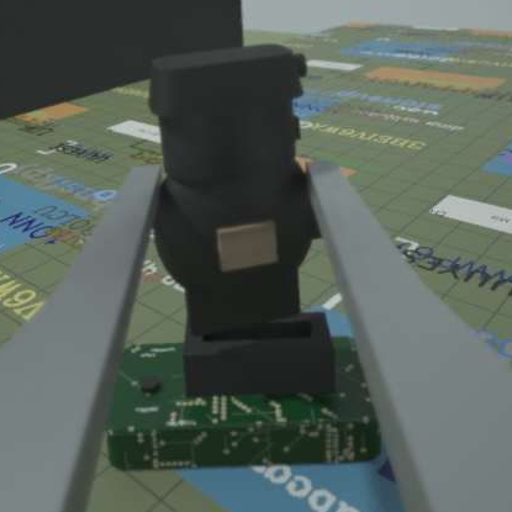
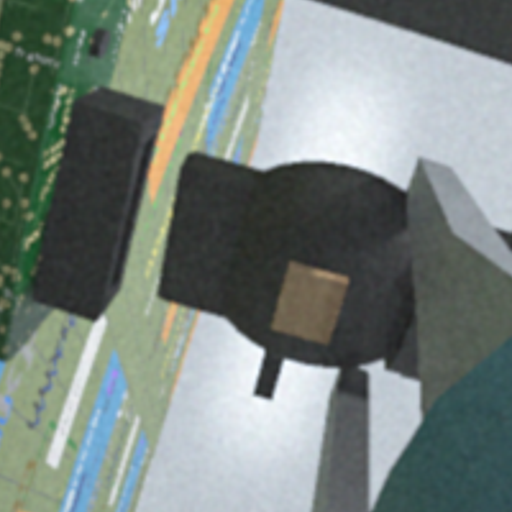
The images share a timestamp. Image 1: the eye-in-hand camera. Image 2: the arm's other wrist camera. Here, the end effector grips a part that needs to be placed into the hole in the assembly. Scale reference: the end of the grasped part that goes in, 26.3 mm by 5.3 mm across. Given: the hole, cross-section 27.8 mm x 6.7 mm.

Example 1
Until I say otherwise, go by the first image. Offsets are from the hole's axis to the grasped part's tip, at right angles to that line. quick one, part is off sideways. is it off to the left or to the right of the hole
to the left
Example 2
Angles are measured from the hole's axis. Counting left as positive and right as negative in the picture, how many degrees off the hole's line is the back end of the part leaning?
2°
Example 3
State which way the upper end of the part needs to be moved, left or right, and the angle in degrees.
Right, 2 degrees
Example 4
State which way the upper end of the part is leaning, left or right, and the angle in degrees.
Left, 2 degrees
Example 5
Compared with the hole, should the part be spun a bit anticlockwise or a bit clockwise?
clockwise
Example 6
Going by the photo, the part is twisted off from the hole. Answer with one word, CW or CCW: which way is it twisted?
CCW
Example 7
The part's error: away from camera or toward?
Toward the camera.
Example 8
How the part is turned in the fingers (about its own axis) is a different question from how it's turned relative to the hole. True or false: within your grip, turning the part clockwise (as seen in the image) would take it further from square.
False
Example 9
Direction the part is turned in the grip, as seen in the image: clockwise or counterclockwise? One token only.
counterclockwise
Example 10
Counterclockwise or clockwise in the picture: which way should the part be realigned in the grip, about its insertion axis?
clockwise
